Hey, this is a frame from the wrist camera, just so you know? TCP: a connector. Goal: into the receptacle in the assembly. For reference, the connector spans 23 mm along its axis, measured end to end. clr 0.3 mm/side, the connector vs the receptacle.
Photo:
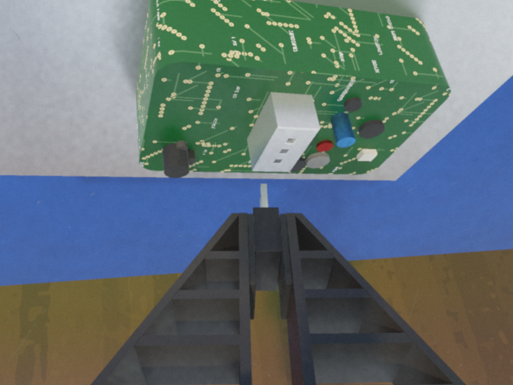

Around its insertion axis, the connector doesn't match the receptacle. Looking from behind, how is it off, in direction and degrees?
Counter-clockwise by 14°

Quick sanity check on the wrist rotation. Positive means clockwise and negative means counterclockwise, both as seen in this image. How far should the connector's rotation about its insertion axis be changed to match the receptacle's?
14°

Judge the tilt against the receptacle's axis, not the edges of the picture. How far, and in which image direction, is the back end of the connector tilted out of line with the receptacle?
4° to the left

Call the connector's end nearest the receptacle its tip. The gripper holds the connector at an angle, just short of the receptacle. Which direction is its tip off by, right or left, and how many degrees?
Right, 4 degrees

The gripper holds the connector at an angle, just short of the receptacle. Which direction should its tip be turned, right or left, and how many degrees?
Left, 4 degrees

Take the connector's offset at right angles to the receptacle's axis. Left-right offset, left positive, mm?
8.0 mm

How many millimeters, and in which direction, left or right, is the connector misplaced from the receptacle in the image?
8.0 mm, left

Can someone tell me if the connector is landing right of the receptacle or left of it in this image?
It's landing left of it.

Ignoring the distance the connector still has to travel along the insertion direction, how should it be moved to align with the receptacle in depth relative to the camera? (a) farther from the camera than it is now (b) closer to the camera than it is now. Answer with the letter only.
b

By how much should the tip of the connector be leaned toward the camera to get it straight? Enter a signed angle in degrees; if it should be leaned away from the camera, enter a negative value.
18°
